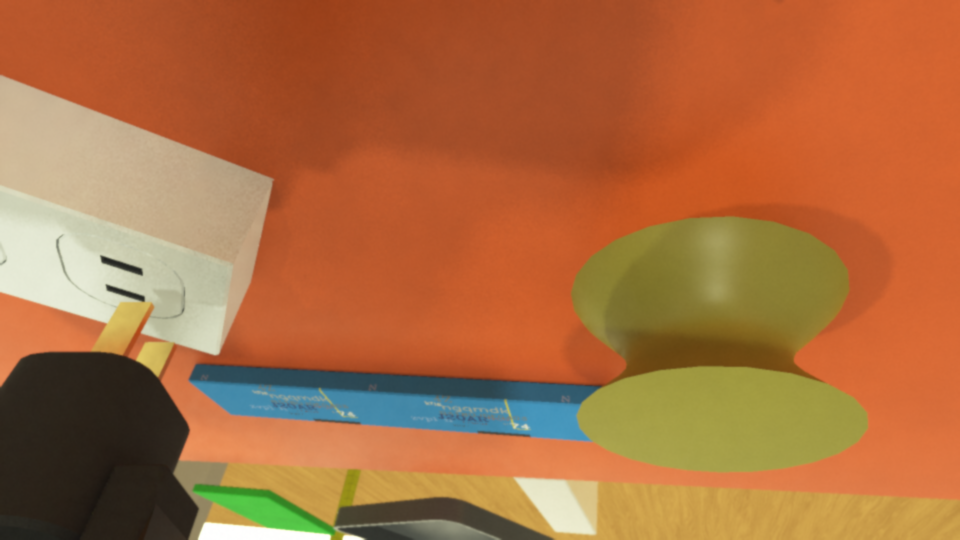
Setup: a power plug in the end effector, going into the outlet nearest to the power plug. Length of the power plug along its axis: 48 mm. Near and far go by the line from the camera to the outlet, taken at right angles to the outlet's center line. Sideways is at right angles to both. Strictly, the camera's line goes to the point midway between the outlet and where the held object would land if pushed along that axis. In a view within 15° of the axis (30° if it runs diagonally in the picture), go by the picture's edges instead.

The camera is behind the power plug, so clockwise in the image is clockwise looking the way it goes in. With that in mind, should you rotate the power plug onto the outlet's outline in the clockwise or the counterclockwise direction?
Rotate it in the clockwise direction.

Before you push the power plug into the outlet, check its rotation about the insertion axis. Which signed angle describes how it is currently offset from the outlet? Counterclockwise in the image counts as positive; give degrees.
+25°

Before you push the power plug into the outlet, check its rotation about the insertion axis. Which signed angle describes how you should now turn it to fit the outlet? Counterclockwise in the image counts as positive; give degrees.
-25°

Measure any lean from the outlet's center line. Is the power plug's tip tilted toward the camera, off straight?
No.

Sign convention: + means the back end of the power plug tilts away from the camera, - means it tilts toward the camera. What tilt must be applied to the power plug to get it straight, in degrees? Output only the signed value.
+13

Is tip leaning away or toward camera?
away

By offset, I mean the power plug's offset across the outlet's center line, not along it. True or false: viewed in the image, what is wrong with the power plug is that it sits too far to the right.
True

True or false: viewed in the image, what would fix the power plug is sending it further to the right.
False
